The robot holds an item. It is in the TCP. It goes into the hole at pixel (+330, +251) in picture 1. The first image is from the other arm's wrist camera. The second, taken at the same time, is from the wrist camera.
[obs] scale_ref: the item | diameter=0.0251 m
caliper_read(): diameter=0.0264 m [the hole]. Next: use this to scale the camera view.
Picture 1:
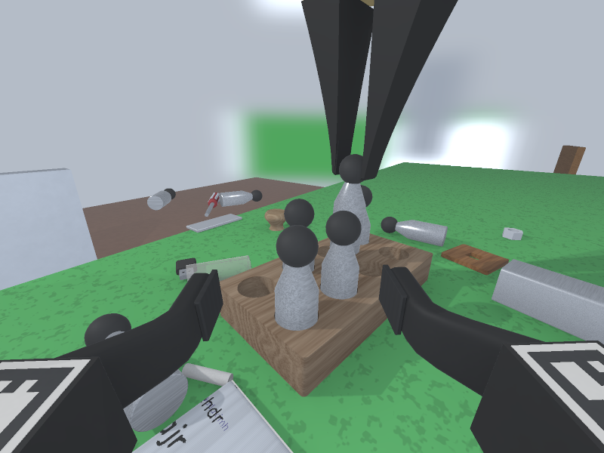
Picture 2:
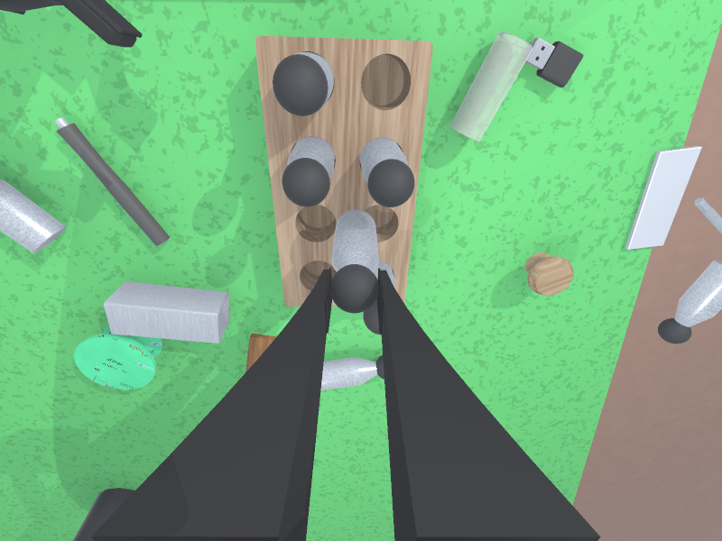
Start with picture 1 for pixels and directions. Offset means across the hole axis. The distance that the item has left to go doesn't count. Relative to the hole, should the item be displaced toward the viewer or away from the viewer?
Away from the viewer
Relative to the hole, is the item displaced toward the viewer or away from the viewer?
Toward the viewer
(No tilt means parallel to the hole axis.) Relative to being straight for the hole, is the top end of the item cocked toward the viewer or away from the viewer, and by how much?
Toward the viewer, 2°
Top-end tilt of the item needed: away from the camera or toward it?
The top end needs tilting 2° away from the camera.
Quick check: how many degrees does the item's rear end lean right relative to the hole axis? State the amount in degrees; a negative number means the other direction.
2
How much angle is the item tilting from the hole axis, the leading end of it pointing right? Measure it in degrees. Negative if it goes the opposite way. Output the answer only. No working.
-2
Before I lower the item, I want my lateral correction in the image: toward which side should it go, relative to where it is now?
The left.
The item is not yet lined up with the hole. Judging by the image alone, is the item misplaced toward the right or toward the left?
Toward the right
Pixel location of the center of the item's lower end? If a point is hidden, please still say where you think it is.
[344, 249]
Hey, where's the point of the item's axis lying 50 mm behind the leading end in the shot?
[351, 191]
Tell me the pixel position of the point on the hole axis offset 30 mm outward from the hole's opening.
[332, 220]
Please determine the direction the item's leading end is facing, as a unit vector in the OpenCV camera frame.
[-0.05, 0.93, 0.38]
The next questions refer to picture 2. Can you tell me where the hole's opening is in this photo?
[378, 224]
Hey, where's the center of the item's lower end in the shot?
[355, 228]
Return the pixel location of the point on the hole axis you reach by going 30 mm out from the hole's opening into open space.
[383, 245]
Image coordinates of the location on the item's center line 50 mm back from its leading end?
[354, 269]
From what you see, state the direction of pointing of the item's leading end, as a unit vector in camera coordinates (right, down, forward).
[0.00, -0.52, 0.86]
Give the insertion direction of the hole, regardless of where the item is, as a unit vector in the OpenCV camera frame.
[-0.05, -0.52, 0.85]
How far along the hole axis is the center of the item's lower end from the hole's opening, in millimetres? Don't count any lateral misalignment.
8.1 mm
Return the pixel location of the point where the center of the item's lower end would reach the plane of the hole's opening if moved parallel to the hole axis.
[355, 223]
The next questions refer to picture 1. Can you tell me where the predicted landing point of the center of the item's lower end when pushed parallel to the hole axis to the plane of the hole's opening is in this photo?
[343, 257]
